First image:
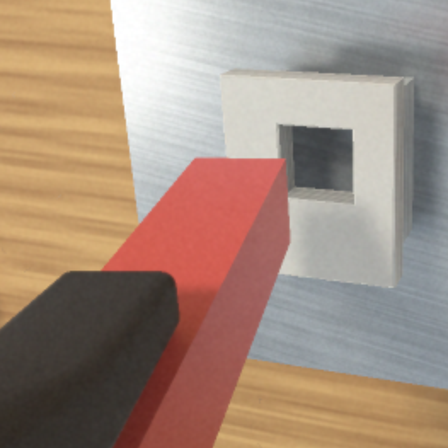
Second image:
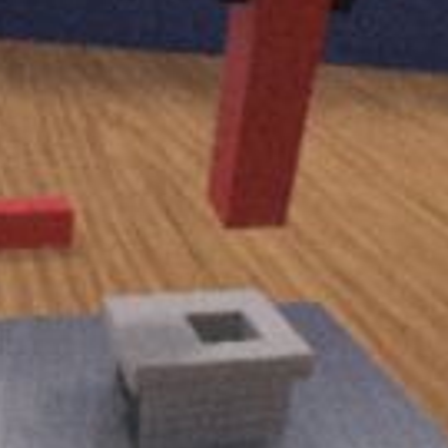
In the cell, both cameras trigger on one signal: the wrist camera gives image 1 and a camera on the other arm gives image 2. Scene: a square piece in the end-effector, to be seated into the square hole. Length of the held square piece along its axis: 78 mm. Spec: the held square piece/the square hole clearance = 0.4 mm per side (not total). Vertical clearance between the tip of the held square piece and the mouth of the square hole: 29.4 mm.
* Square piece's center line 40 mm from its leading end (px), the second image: (271, 52)
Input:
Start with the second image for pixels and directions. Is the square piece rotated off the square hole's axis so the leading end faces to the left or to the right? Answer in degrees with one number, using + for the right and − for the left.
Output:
-2
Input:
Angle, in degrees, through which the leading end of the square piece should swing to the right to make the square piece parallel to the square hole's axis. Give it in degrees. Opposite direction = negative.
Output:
+2
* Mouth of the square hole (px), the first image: (315, 165)
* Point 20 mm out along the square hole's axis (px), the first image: (277, 197)
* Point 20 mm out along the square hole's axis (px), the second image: (232, 251)
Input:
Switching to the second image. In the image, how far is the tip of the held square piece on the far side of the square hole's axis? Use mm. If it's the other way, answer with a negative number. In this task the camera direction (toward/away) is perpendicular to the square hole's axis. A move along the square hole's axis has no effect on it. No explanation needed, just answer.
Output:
+3
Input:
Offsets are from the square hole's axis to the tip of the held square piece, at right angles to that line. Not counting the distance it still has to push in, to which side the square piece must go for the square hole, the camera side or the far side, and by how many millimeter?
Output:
To the camera side, 3 mm.
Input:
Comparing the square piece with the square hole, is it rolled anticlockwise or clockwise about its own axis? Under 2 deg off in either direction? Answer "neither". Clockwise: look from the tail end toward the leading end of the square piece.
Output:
neither
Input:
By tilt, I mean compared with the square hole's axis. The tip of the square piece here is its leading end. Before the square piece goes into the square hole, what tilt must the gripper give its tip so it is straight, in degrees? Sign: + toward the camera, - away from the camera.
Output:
+12°
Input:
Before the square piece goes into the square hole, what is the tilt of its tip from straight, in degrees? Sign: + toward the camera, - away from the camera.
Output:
-12°
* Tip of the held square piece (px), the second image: (245, 211)
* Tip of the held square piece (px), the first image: (244, 199)
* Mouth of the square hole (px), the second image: (223, 326)
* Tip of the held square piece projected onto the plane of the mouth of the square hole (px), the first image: (306, 150)
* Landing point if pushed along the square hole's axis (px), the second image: (231, 321)
